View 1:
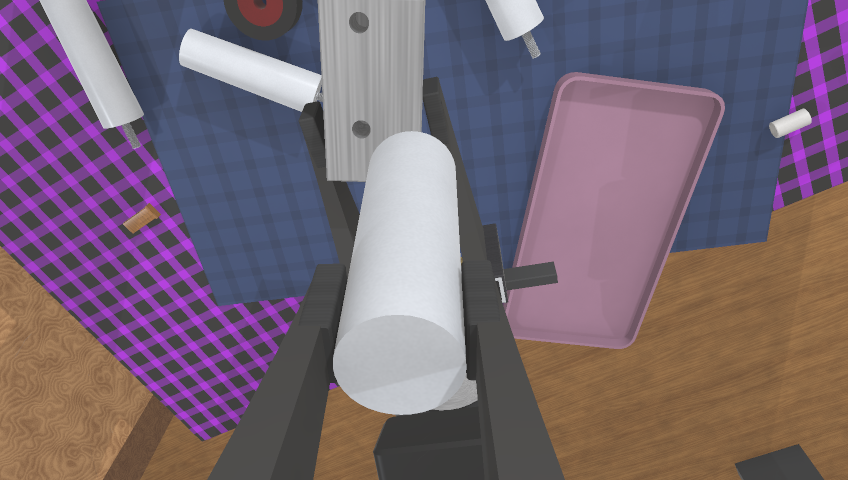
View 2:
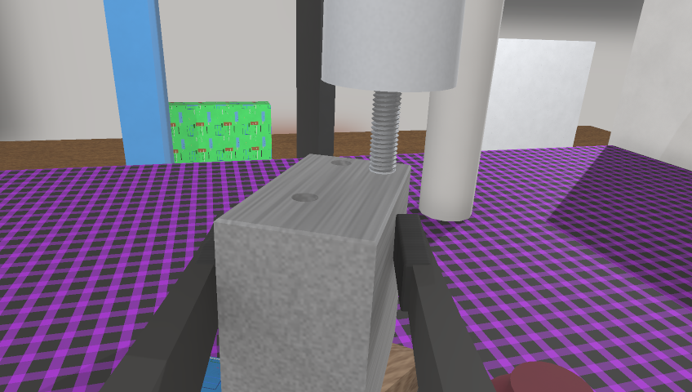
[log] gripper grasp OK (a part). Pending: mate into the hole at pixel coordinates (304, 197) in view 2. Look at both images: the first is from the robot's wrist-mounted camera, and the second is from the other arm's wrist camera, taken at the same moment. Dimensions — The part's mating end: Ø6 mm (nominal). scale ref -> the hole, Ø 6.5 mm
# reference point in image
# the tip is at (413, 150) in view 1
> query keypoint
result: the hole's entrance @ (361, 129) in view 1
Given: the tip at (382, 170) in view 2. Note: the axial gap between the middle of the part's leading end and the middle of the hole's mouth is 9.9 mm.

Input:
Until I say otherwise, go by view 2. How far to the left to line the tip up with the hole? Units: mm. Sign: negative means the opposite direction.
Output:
17.3
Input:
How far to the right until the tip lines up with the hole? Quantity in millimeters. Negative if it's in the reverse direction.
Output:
-17.3
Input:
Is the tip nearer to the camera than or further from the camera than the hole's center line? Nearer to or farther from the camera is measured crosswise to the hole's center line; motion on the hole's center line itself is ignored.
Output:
nearer
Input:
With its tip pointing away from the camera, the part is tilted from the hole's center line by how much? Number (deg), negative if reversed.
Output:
3
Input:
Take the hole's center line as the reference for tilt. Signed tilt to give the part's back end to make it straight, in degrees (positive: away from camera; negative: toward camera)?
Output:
+3°
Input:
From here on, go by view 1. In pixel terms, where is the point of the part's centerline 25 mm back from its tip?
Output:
(411, 181)
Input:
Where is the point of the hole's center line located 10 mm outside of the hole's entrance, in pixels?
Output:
(358, 137)
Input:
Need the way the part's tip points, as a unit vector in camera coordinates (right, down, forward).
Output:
[0.01, -0.51, 0.86]
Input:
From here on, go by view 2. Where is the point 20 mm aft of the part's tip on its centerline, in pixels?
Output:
(388, 76)
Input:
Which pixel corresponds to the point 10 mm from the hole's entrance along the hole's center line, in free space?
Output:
(305, 156)
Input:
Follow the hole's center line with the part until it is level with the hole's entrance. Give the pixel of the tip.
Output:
(378, 212)
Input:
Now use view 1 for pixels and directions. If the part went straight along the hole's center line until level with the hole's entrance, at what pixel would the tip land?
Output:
(414, 141)
